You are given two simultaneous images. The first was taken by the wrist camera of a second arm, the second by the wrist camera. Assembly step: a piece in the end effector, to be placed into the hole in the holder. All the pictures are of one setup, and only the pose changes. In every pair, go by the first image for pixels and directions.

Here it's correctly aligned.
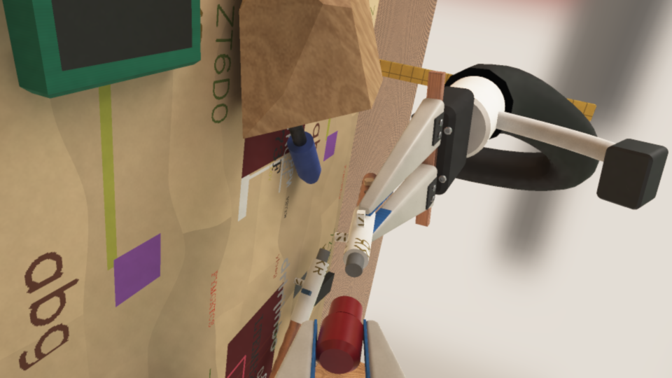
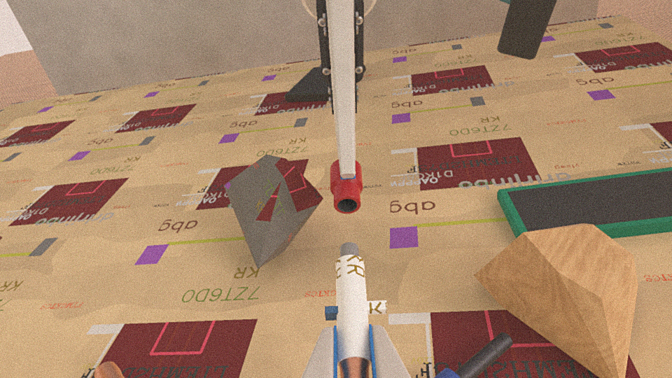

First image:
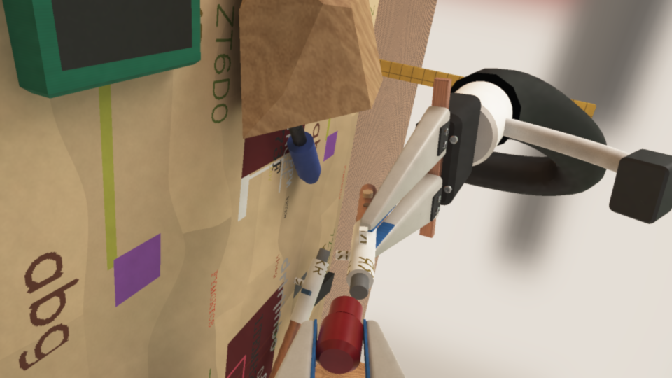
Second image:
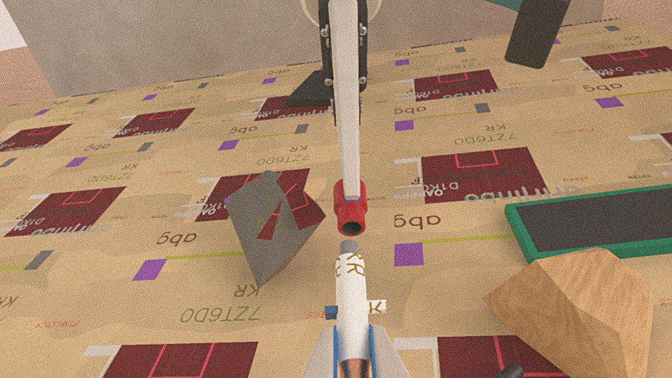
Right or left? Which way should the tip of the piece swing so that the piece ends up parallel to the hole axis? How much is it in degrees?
left, 2 degrees
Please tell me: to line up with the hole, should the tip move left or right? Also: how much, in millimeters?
left, 3.5 mm
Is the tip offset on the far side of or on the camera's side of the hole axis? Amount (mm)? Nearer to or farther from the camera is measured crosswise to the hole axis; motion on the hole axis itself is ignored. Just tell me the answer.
far side, 1.0 mm
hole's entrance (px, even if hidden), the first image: (346, 308)
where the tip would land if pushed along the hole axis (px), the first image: (355, 312)
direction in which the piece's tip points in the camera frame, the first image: [-0.10, 0.45, -0.89]

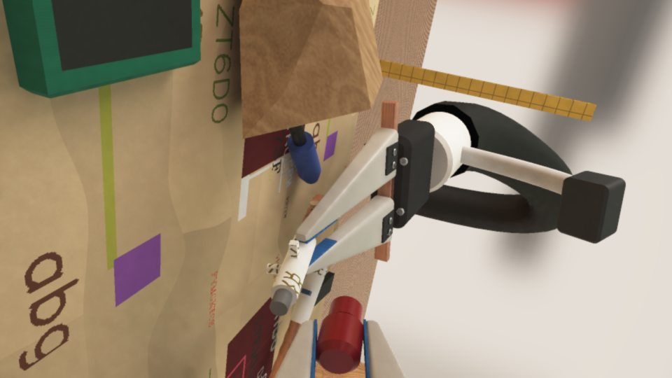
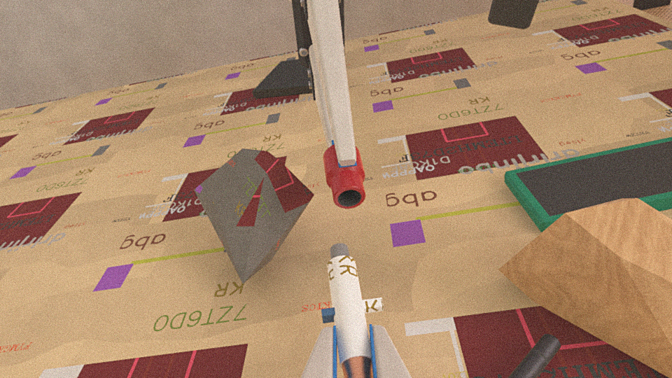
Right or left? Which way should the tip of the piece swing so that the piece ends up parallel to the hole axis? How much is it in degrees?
0 degrees
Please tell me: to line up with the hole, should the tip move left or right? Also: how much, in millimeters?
right, 24.1 mm
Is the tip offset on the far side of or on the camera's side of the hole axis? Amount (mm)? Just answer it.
far side, 11.5 mm
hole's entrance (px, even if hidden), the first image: (346, 308)
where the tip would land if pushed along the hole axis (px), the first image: (277, 312)
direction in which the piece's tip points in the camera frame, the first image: [-0.14, 0.45, -0.88]
